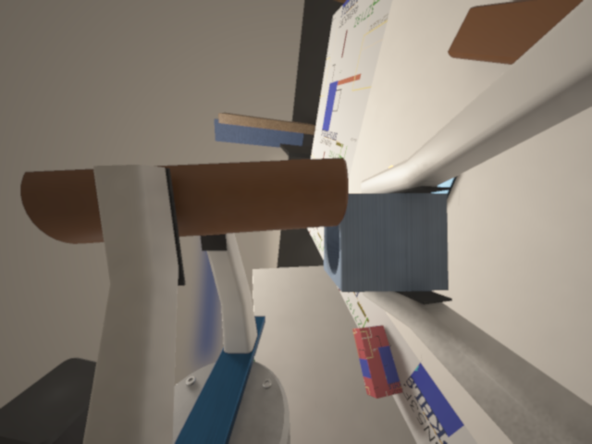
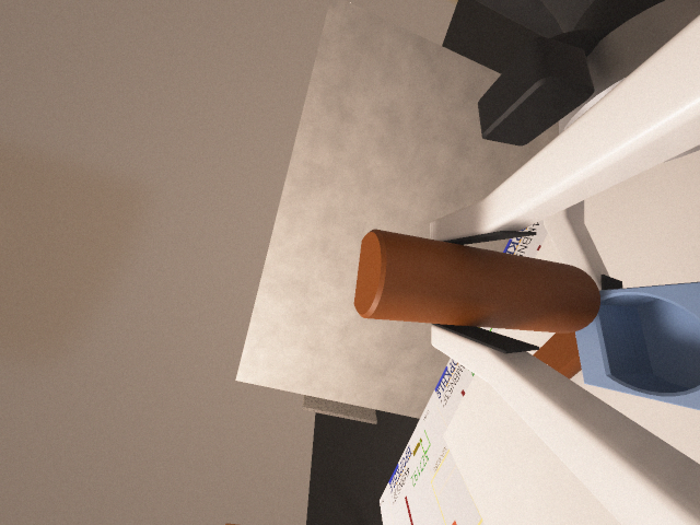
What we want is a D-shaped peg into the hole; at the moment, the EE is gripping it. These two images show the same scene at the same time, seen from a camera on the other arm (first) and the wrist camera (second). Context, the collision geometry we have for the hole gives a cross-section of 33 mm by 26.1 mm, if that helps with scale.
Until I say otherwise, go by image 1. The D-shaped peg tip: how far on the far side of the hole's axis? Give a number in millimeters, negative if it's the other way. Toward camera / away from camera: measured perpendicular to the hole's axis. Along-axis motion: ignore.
-15.9
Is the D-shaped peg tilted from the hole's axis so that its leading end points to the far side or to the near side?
Far side
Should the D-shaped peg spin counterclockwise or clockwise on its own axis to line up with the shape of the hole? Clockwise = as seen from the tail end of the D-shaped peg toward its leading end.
Counterclockwise
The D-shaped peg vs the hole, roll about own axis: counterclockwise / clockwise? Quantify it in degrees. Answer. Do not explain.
11 degrees clockwise
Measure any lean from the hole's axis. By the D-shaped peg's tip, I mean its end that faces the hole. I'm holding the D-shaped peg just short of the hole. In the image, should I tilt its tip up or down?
Down
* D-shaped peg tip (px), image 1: (336, 185)
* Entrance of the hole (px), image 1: (330, 239)
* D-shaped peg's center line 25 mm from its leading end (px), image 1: (272, 189)
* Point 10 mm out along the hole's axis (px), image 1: (309, 239)
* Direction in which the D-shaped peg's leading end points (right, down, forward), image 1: [1.00, -0.07, 0.07]
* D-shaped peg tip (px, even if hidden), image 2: (558, 297)
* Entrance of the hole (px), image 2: (635, 340)
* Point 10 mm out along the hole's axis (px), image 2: (614, 340)
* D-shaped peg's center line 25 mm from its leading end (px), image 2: (516, 292)
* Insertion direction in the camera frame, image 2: [0.97, 0.09, 0.21]
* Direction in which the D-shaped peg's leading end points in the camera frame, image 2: [0.96, 0.13, 0.26]
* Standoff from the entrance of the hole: 1.2 mm
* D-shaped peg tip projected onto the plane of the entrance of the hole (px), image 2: (560, 297)
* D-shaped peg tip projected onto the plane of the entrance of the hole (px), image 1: (338, 185)
